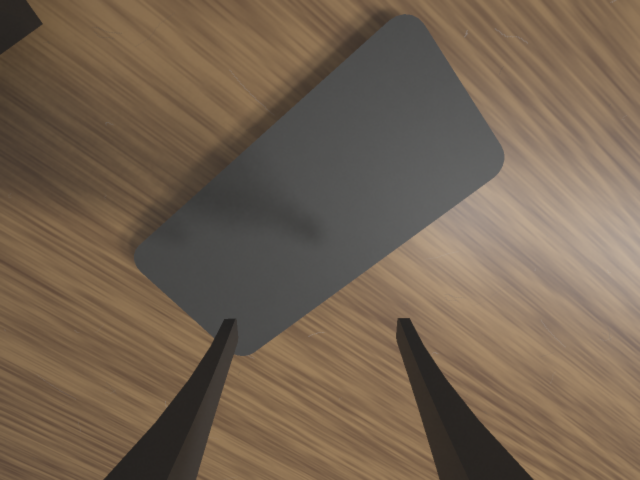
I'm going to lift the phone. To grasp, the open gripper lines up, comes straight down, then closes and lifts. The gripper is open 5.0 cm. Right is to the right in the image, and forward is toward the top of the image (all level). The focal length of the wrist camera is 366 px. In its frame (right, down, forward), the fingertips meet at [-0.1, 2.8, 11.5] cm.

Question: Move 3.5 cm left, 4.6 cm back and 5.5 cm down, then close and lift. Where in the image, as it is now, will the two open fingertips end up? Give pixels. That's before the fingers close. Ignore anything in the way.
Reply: [197, 343] and [297, 342]

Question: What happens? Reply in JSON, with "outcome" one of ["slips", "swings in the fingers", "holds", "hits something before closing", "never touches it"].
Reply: {"outcome": "slips"}
